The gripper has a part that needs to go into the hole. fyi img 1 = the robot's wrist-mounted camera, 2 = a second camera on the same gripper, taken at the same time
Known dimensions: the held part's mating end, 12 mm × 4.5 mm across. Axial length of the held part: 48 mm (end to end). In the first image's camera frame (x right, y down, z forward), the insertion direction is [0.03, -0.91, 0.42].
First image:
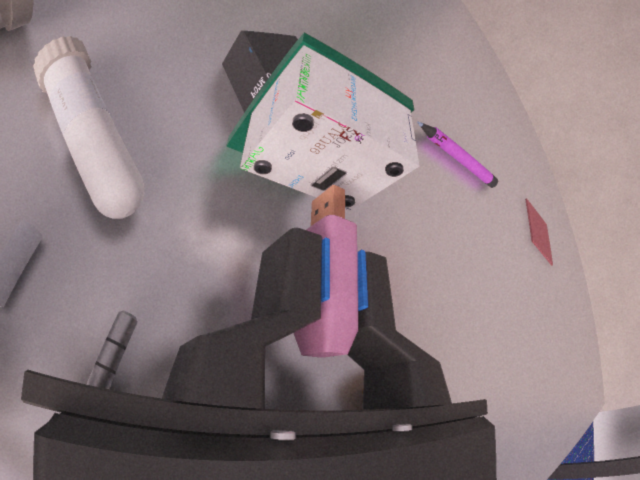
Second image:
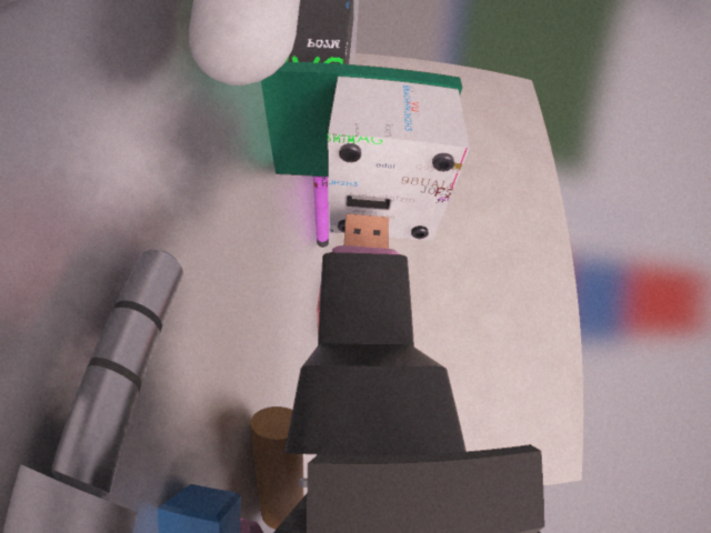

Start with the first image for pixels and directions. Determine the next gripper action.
It's lined up and straight, so guide it straight in.
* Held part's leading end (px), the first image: x=328, y=195
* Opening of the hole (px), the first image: x=328, y=179
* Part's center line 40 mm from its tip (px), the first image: x=324, y=323
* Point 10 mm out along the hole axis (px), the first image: x=327, y=205
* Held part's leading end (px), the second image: x=367, y=219
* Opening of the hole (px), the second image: x=368, y=202
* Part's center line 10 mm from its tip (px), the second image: x=365, y=249
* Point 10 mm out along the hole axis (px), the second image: x=366, y=230
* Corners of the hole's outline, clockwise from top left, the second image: x=346, y=195, x=391, y=198, x=388, y=209, x=346, y=206
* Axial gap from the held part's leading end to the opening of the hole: 6 mm
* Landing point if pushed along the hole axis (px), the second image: x=368, y=202
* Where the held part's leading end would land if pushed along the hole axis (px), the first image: x=328, y=179
